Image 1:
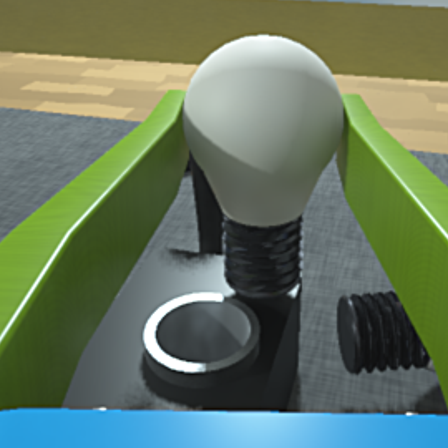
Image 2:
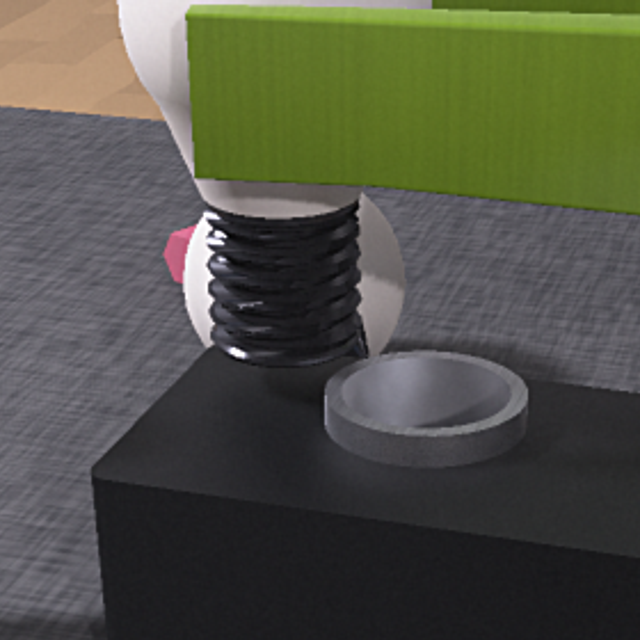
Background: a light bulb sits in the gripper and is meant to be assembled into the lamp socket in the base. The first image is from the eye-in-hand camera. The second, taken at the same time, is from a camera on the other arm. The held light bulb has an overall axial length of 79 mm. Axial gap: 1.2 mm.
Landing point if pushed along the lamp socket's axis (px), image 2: [286, 345]
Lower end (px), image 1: [263, 276]

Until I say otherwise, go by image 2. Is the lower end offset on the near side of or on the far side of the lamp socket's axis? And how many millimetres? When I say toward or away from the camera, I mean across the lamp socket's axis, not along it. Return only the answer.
Far side, 18.9 mm

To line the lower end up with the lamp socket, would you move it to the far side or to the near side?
Near side
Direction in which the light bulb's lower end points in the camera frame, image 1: [-0.01, 0.95, 0.30]
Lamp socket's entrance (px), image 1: [202, 329]
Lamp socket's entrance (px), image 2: [426, 391]
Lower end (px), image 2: [286, 339]
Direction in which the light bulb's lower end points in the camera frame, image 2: [-0.01, 0.84, 0.54]
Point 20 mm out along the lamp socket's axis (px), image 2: [428, 273]
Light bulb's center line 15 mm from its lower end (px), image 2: [283, 255]
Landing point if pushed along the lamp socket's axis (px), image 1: [263, 279]
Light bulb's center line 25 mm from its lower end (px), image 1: [263, 207]

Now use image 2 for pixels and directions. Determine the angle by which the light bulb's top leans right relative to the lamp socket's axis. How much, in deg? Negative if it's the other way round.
0.0
